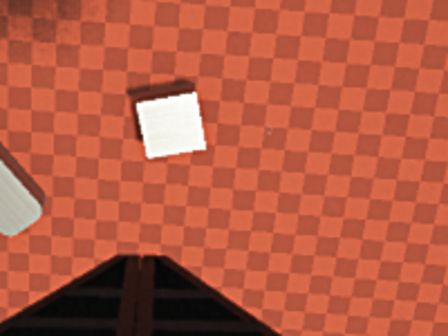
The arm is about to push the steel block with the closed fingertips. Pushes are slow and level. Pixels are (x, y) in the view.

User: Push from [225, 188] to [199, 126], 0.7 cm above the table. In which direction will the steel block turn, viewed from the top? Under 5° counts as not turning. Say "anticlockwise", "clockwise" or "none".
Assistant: anticlockwise

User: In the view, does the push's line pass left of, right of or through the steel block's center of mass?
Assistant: Right of it

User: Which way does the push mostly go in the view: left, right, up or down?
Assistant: up
